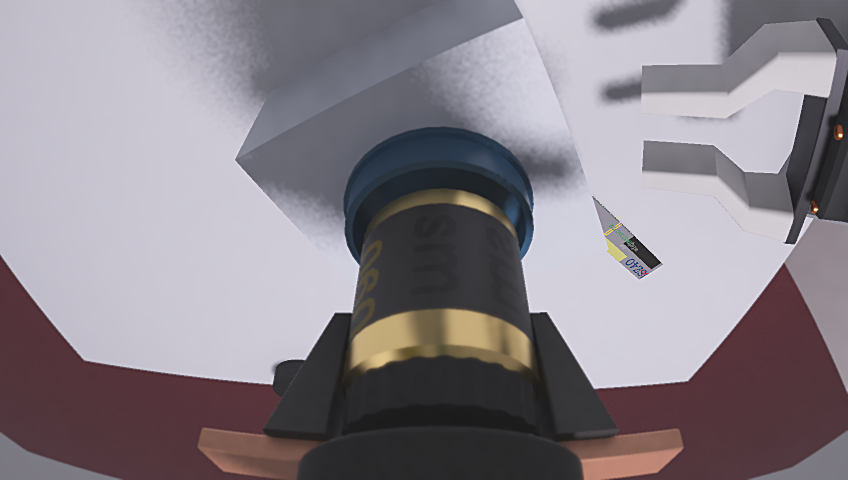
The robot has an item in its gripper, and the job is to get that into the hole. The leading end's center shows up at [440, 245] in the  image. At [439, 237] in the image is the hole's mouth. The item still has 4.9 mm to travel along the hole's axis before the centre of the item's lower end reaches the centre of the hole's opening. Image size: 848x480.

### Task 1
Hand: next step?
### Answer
It's lined up and straight, so guide it straight in.
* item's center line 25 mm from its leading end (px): [441, 302]
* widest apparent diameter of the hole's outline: 174 px
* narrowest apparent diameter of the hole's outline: 123 px
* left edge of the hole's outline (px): [353, 239]
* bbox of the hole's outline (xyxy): [352, 167, 526, 291]
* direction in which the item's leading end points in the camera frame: [0.02, -0.69, 0.72]
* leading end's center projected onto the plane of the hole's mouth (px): [440, 235]
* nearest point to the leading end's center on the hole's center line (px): [439, 247]
